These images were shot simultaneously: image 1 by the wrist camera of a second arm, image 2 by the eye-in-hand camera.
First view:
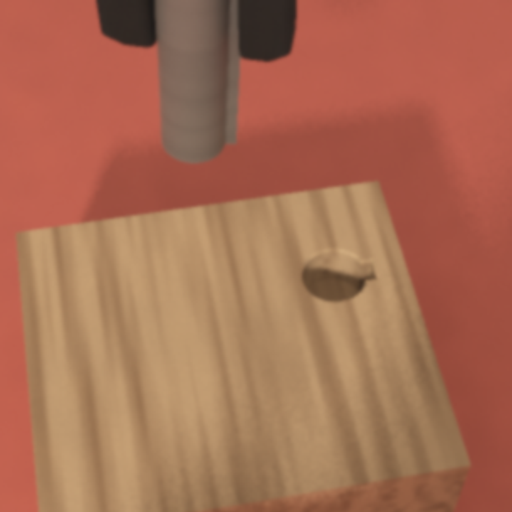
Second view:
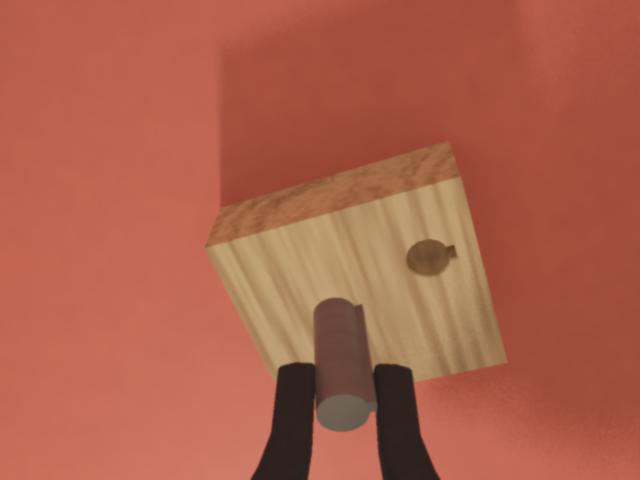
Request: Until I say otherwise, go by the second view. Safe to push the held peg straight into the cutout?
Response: Not yet. Swing the held peg's tail end 4 degrees left, pivoting on its tip. Roll it 3 degrees counterclockwise, as seen from its tail end. Move the held peg 24.6 mm right and 4.1 mm away from the camera. Then slide it straight in.
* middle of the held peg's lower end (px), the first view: (193, 139)
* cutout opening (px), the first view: (334, 274)
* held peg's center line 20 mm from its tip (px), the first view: (192, 30)
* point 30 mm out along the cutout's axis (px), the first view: (344, 147)
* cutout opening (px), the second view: (428, 258)
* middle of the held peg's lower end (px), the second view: (335, 315)
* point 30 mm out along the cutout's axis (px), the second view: (441, 329)
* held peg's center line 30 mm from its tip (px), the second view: (342, 413)
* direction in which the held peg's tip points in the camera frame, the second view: [-0.03, -0.53, 0.85]
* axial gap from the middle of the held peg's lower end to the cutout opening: 27.3 mm
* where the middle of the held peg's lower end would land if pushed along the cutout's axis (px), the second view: (337, 252)
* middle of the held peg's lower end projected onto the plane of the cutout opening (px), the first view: (204, 254)

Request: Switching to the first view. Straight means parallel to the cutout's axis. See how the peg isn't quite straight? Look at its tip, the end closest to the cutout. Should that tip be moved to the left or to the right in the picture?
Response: Right

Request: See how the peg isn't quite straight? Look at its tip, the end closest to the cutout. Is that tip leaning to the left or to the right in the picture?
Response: Left
